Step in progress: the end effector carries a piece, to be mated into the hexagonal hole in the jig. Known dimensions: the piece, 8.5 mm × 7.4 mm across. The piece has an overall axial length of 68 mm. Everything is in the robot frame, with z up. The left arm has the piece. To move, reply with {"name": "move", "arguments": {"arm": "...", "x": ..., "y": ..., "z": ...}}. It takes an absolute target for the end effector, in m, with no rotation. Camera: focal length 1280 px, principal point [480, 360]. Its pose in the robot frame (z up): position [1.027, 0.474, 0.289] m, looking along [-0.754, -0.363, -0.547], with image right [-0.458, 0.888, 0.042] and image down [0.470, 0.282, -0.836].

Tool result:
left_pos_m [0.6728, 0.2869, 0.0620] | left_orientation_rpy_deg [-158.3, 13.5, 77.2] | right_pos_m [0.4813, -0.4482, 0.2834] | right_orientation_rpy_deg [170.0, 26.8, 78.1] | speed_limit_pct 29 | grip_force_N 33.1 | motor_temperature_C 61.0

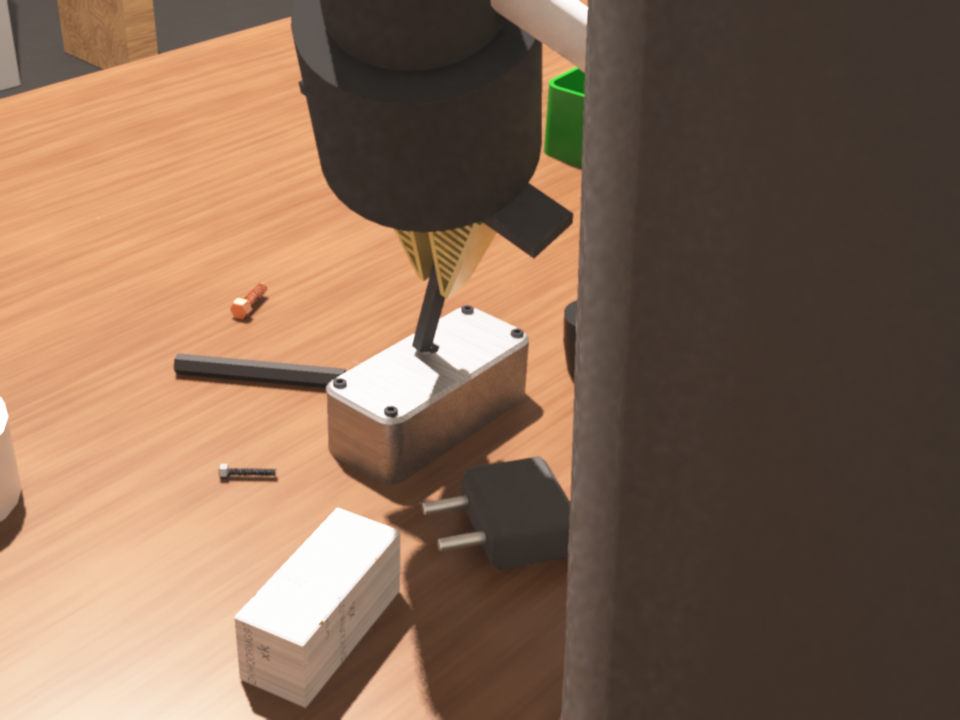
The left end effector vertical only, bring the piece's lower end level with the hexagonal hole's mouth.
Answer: {"name": "move", "arguments": {"arm": "left", "x": 0.6728, "y": 0.2869, "z": 0.0596}}
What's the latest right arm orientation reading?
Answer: [170.0, 26.8, 78.1]
